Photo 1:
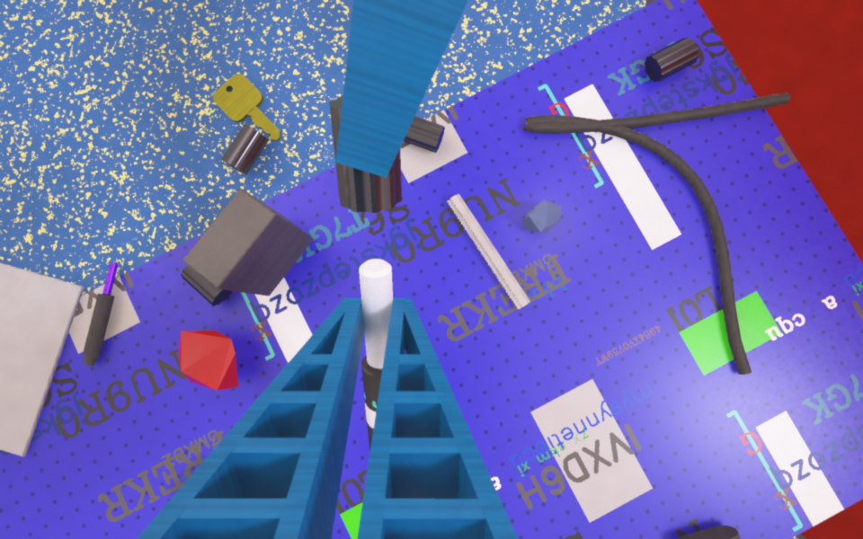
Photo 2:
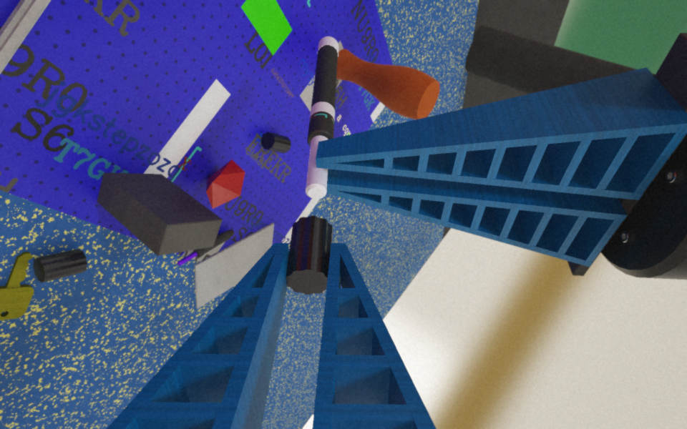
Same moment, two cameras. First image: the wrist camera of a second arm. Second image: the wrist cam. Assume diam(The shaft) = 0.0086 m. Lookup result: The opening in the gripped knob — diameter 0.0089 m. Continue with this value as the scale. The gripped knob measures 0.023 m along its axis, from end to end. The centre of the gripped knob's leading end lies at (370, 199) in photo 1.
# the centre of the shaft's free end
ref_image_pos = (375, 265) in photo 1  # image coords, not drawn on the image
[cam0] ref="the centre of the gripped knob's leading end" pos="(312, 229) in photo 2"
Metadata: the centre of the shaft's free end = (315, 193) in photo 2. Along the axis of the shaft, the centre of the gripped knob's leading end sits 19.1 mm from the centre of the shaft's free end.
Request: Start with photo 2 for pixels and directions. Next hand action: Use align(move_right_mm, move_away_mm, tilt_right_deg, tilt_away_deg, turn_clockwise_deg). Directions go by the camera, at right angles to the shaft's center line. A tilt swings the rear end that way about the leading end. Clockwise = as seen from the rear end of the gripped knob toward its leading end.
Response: align(0.0, 0.0, 0, 0, 0)
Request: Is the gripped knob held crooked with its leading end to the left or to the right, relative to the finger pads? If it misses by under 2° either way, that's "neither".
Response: neither
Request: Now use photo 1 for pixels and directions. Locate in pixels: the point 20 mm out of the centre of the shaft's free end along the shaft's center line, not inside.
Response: (370, 195)
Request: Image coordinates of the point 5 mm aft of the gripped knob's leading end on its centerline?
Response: (369, 180)
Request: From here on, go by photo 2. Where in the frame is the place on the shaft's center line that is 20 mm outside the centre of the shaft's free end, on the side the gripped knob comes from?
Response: (312, 231)
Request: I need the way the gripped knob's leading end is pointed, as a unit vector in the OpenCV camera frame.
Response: [0.01, -0.73, 0.68]
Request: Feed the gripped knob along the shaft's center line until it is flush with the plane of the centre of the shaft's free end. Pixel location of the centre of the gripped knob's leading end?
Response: (315, 193)
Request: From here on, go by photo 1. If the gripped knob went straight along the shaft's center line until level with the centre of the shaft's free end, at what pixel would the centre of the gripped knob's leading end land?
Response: (375, 265)
